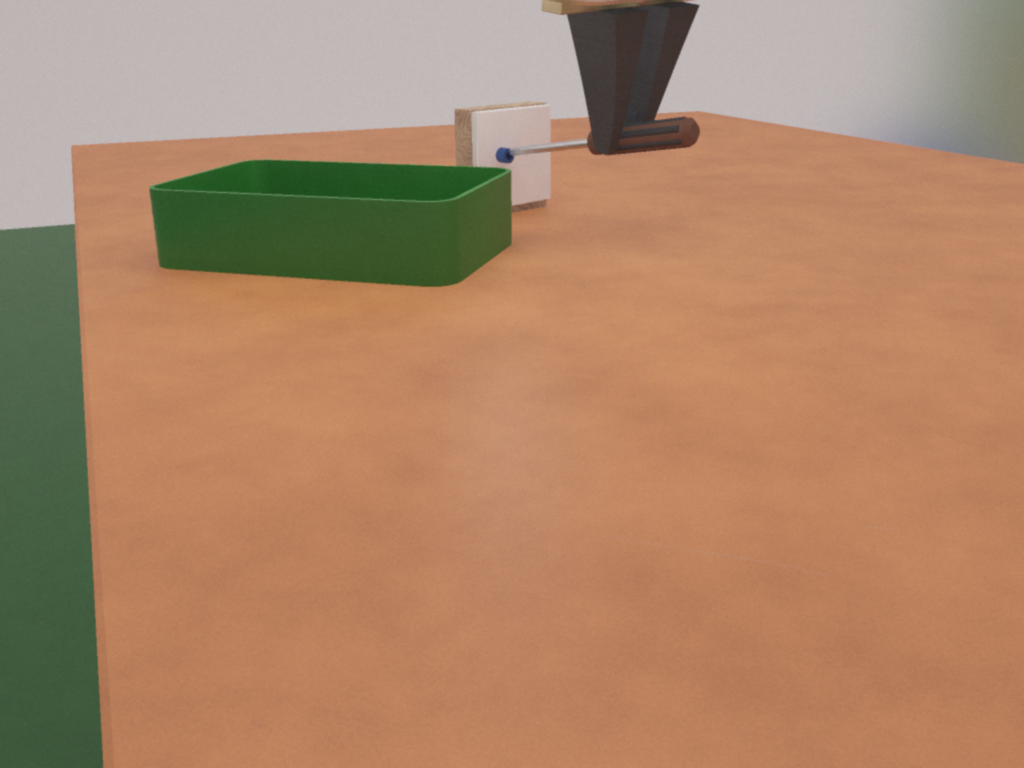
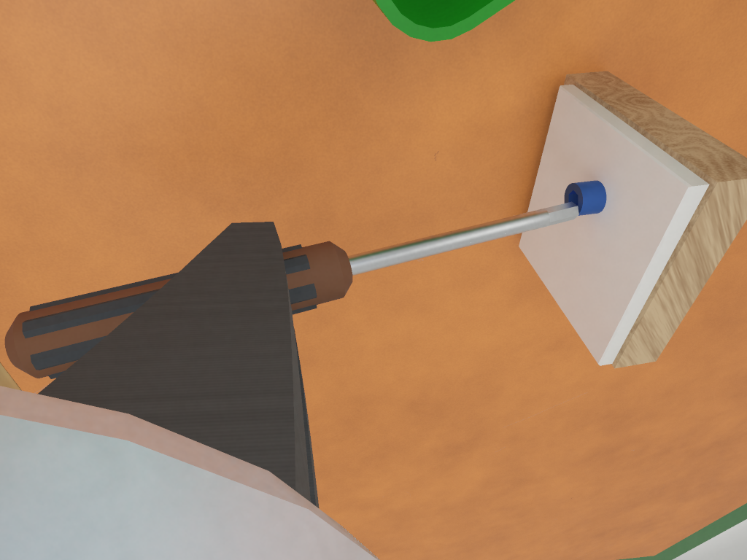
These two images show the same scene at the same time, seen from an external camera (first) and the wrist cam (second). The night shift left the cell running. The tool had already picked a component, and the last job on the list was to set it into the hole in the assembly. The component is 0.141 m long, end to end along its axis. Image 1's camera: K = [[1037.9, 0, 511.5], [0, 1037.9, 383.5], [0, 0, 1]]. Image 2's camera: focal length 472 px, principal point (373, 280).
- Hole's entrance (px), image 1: (509, 156)
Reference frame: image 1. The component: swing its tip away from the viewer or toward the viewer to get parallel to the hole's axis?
Toward
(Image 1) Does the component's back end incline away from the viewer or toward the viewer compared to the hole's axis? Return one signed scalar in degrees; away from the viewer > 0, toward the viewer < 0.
-1.6
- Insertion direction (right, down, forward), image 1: [-0.68, -0.25, 0.69]
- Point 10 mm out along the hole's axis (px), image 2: (540, 203)
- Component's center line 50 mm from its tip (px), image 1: (569, 145)
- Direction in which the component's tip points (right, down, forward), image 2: [0.94, -0.24, 0.25]
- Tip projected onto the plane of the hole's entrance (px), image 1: (511, 151)
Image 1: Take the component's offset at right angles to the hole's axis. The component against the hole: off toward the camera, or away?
away
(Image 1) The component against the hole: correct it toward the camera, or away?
toward the camera
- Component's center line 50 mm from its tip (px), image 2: (413, 250)
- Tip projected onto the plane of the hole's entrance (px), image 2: (575, 210)
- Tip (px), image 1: (511, 151)
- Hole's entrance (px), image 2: (573, 199)
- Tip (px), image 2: (573, 210)
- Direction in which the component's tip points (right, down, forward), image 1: [-0.68, -0.09, 0.73]
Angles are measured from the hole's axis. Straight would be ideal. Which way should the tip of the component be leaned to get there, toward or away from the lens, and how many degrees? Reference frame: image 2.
Toward the lens, 7.4°
